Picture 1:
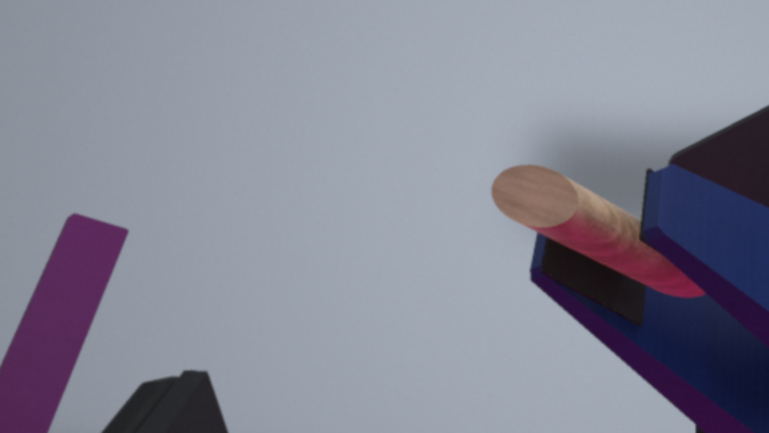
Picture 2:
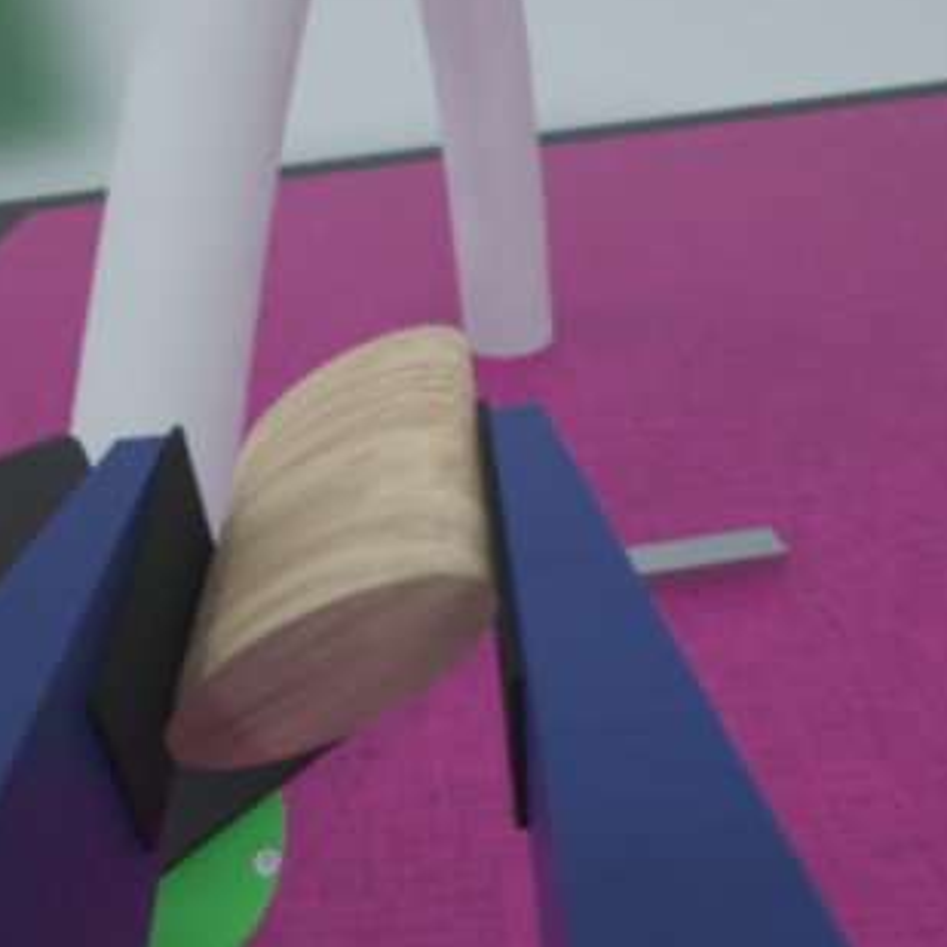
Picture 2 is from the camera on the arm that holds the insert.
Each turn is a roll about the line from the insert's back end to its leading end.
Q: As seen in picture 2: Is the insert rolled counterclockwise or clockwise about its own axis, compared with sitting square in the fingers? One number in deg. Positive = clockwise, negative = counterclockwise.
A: -30

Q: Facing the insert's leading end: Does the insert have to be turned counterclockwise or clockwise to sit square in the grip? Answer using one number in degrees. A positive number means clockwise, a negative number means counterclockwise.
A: -30

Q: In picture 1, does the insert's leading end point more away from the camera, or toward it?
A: toward
